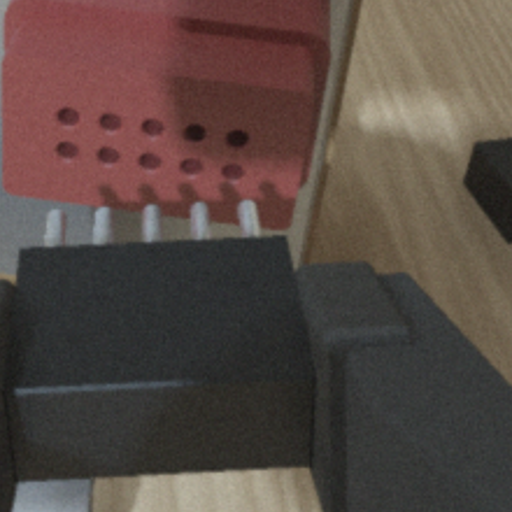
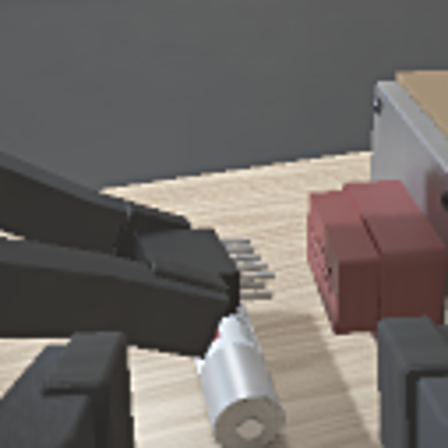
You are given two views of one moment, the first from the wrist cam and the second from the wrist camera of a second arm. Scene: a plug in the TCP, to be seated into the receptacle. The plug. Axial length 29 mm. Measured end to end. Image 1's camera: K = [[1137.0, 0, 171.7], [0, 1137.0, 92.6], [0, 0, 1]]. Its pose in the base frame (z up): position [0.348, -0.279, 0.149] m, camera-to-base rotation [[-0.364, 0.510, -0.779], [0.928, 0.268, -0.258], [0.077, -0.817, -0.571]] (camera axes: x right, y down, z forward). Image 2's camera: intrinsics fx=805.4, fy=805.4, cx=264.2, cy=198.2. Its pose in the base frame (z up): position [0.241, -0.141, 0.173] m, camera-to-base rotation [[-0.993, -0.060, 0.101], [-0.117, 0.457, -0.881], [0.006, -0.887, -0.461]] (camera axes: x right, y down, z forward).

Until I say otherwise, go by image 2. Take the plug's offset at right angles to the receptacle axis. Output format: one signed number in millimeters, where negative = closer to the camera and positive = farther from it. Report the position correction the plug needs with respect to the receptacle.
2.2
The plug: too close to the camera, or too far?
Too close
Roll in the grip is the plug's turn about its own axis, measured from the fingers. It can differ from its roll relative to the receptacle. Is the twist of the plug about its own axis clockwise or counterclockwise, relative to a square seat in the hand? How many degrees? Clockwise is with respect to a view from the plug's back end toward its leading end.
0.0°
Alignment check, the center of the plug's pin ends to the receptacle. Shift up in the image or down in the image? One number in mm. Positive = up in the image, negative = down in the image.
0.5
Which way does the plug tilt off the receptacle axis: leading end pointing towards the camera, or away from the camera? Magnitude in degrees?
9.9° away
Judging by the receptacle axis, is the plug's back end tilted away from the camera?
No
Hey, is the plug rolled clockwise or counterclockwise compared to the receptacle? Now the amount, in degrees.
6.2° counterclockwise
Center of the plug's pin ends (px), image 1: x=153, y=231
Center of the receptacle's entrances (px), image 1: x=151, y=146
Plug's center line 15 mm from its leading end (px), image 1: x=157, y=325
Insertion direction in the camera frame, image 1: [0.11, -0.56, 0.82]
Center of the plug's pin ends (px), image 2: x=260, y=266
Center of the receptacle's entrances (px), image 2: x=321, y=260
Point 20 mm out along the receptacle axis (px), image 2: x=242, y=265
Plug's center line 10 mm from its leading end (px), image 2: x=220, y=269
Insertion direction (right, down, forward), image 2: [0.99, -0.06, 0.13]
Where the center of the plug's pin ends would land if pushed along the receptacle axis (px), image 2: x=323, y=262
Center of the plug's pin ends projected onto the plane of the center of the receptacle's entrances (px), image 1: x=169, y=143
